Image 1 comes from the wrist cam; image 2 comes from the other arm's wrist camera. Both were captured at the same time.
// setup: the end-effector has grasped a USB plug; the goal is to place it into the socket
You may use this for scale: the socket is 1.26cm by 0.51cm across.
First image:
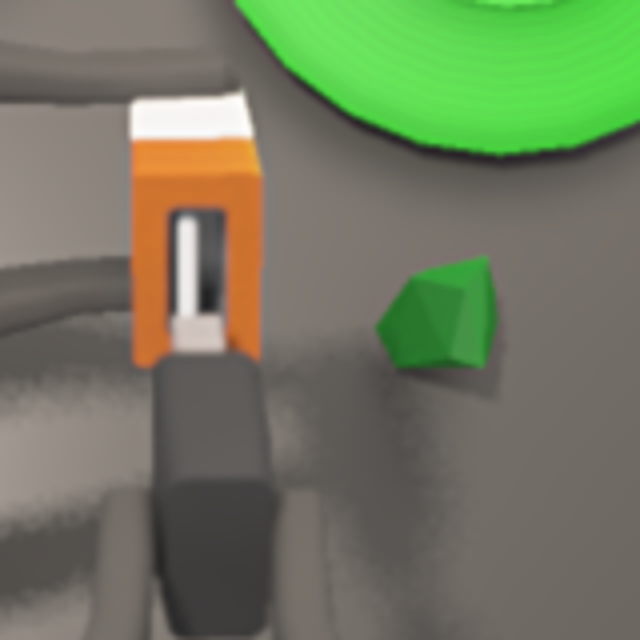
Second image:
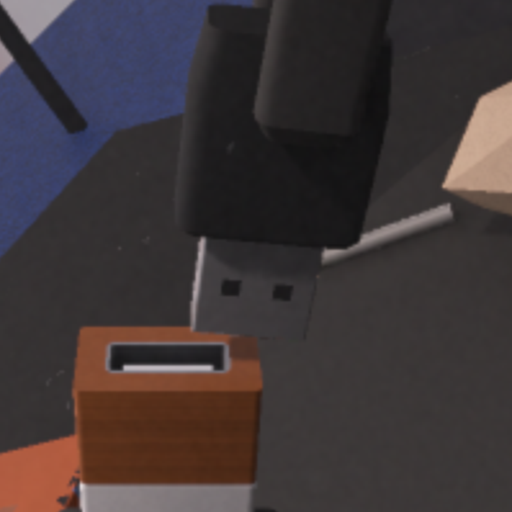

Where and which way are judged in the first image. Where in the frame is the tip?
(195, 369)

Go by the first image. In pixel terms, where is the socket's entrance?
(197, 272)

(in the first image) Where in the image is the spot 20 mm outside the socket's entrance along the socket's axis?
(205, 354)

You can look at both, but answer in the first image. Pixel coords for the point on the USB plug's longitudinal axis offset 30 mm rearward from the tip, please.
(217, 553)

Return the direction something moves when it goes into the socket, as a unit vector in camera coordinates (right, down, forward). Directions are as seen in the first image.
[-0.02, -0.42, 0.91]

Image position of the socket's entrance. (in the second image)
(167, 357)

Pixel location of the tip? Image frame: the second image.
(247, 326)

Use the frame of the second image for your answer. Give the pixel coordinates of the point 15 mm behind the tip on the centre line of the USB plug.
(269, 195)

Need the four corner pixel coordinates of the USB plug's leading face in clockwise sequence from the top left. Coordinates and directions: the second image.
(190, 311), (300, 320), (305, 342), (191, 333)

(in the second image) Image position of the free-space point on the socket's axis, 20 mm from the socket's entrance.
(167, 186)

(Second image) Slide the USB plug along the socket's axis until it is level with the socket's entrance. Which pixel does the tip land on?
(245, 358)

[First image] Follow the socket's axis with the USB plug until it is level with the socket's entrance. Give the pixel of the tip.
(194, 352)

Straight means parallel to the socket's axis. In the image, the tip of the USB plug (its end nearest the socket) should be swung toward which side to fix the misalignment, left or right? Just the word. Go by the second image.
right

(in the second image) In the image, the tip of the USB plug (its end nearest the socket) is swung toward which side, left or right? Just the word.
left
